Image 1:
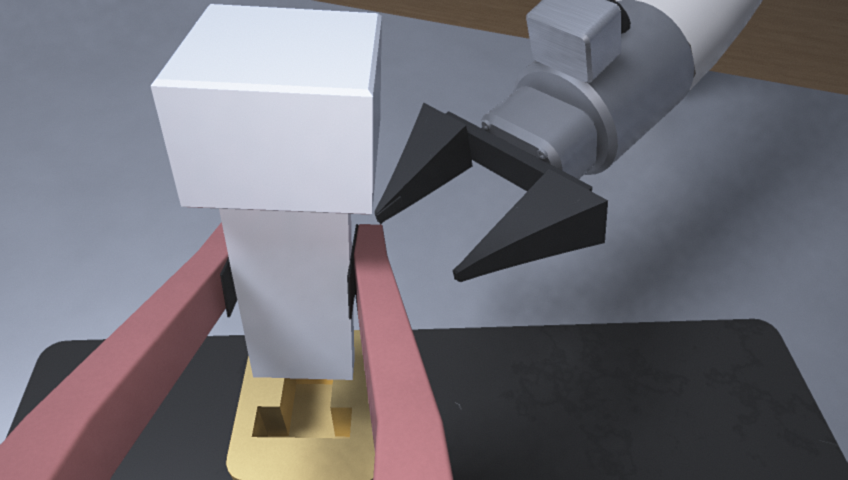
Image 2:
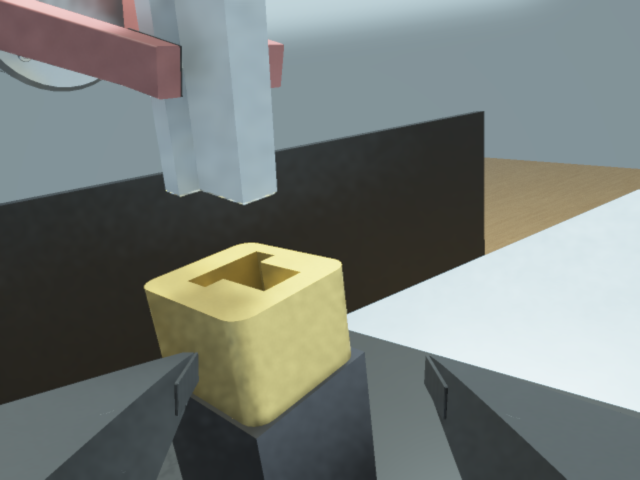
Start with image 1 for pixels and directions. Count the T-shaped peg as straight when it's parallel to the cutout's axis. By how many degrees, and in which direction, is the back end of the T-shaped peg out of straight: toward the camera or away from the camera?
8°, away from the camera
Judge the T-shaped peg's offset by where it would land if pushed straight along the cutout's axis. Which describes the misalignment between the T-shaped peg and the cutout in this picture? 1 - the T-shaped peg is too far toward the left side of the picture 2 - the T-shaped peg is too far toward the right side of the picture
2
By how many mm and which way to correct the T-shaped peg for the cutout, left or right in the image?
4.5 mm left
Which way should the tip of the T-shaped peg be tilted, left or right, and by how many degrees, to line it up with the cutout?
Right, 3 degrees
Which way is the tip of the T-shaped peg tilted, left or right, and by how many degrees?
Left, 3 degrees
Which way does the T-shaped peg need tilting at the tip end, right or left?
Right
